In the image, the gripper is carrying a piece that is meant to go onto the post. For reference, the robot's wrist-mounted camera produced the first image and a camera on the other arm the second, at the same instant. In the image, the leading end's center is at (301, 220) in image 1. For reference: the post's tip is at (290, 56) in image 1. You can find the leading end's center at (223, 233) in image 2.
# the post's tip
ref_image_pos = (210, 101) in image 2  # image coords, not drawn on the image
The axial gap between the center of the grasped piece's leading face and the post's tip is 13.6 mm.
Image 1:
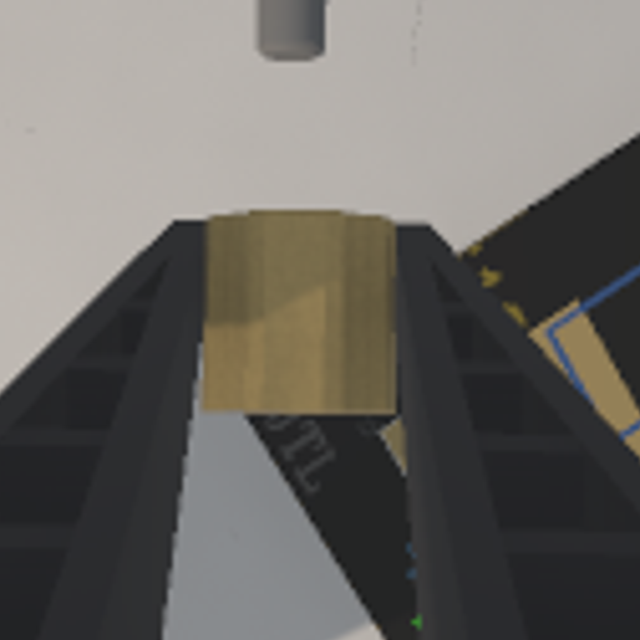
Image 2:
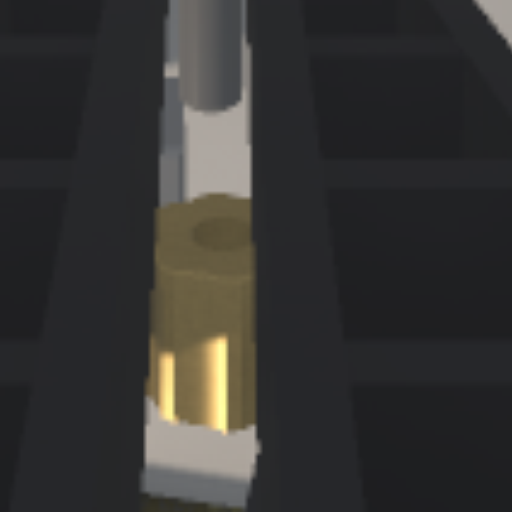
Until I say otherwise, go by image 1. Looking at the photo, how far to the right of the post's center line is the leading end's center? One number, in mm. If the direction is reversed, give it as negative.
1.1
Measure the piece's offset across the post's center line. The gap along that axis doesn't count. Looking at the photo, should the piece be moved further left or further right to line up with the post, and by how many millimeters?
Further left, 1.1 mm
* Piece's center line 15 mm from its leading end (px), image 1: (299, 404)
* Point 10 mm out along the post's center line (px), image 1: (289, 176)
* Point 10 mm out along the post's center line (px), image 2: (210, 199)
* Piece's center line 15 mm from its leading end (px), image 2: (223, 373)
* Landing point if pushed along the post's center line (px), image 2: (223, 100)
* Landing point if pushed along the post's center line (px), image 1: (303, 57)
